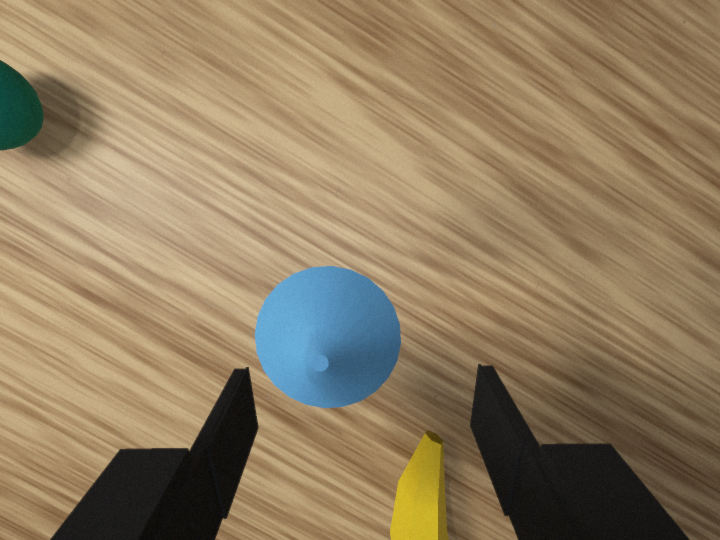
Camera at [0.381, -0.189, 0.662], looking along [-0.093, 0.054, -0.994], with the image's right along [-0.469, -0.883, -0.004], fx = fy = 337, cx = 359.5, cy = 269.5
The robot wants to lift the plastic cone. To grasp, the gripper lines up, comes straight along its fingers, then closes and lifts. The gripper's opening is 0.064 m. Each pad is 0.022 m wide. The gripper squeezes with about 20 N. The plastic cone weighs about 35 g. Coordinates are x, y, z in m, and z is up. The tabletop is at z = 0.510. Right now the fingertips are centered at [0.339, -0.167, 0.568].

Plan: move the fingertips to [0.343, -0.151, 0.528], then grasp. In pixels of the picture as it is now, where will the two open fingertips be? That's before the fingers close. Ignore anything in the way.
[246, 360] and [401, 358]

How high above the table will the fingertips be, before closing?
0.018 m

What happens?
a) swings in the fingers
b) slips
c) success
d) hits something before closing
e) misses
b

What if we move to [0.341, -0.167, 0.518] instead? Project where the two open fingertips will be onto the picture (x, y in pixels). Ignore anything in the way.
[288, 339] and [434, 337]
